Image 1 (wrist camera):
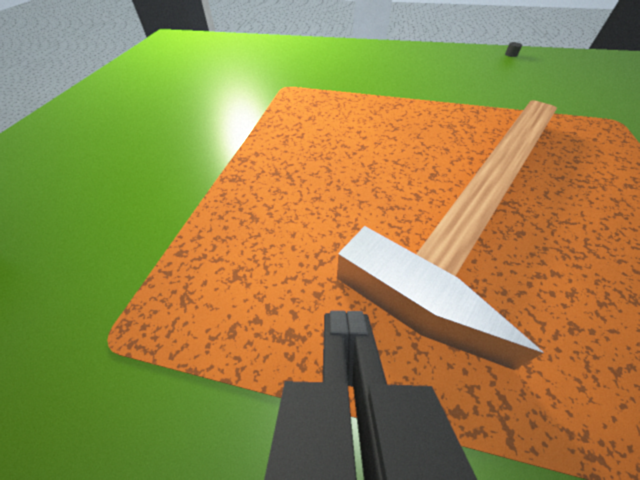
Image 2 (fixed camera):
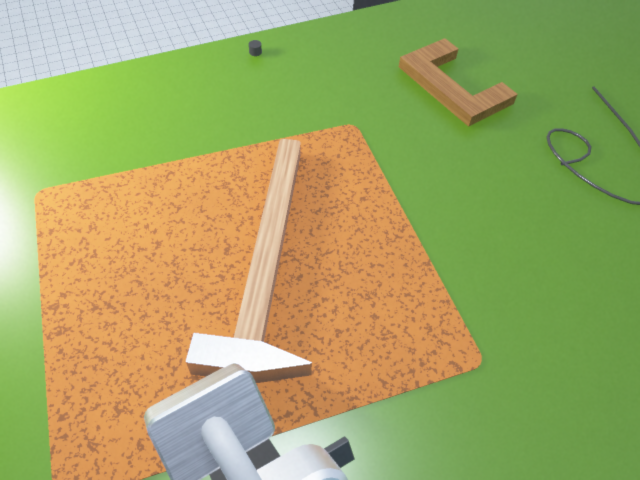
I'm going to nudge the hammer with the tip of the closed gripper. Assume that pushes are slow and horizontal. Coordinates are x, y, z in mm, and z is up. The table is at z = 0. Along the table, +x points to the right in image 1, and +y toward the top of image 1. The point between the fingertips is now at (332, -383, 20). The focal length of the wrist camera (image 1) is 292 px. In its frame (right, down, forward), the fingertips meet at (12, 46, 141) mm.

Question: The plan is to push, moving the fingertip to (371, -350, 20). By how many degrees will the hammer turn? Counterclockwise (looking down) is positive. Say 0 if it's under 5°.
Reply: 0
